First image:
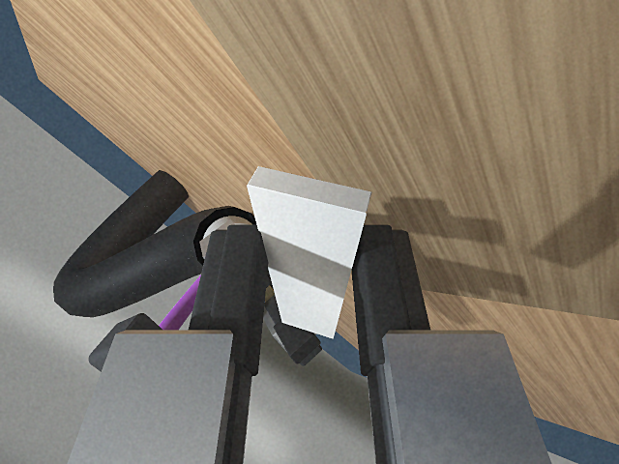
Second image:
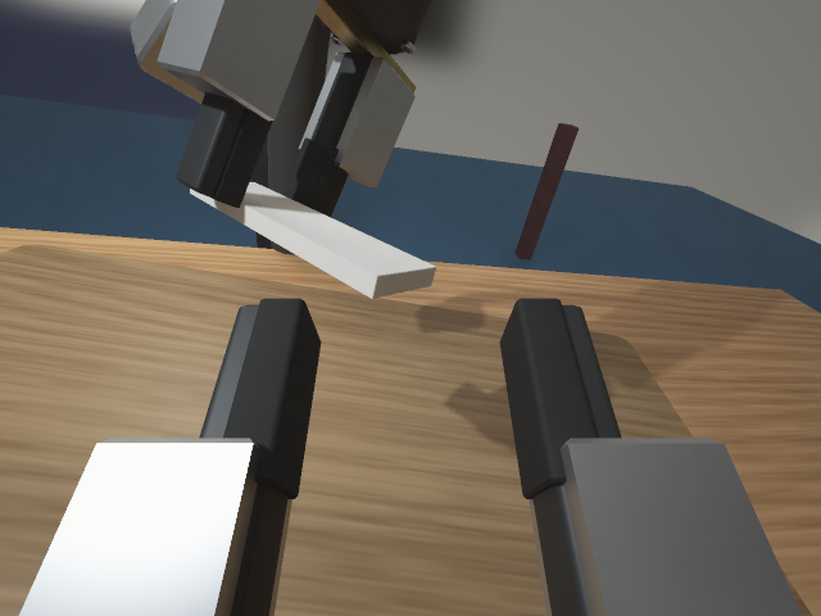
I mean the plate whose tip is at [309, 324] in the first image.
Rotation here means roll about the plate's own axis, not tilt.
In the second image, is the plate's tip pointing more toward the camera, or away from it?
toward

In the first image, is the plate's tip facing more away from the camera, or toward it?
away

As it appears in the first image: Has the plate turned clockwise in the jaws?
yes

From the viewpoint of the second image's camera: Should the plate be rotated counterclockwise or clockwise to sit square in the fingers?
clockwise

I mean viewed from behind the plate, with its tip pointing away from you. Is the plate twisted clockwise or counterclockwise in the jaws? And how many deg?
clockwise, 17°
